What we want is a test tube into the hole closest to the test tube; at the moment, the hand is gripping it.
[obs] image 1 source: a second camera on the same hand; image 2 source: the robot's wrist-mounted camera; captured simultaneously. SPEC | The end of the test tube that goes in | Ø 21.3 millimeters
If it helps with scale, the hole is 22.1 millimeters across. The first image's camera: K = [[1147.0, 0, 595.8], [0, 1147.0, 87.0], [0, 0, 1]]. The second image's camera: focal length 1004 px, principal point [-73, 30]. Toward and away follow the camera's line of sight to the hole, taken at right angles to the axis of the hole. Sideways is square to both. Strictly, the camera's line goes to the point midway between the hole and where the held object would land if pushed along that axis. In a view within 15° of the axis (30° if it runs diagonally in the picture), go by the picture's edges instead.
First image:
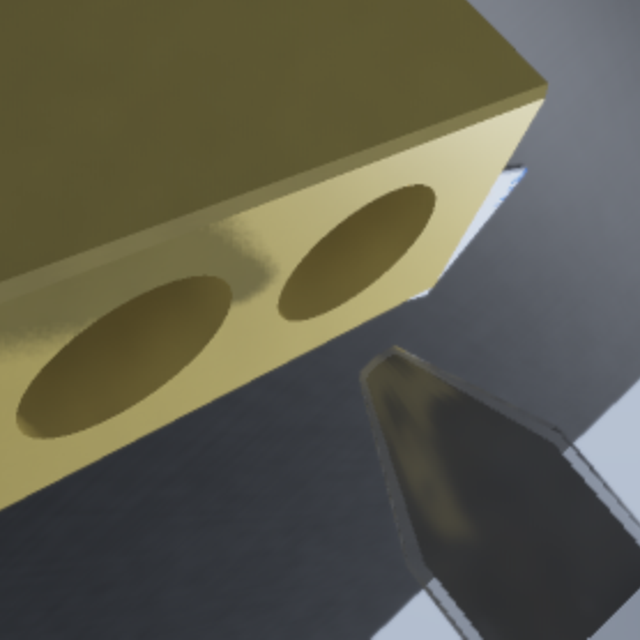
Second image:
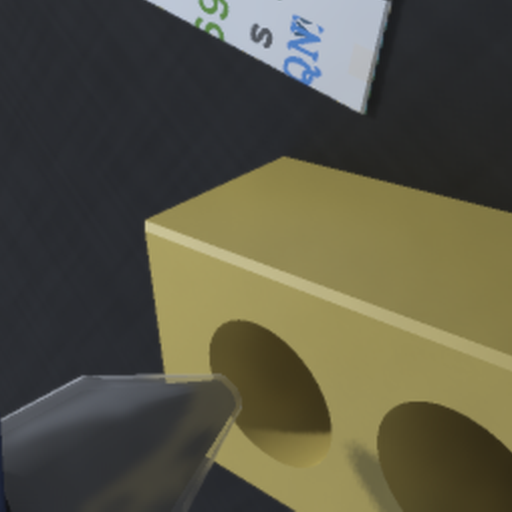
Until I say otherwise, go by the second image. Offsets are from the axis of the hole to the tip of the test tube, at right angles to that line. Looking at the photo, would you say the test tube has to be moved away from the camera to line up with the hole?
Yes

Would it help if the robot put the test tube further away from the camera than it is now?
Yes

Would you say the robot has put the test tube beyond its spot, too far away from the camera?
No

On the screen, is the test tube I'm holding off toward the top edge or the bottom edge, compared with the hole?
top

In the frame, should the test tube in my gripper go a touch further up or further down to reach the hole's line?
down

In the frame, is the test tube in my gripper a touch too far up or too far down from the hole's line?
up
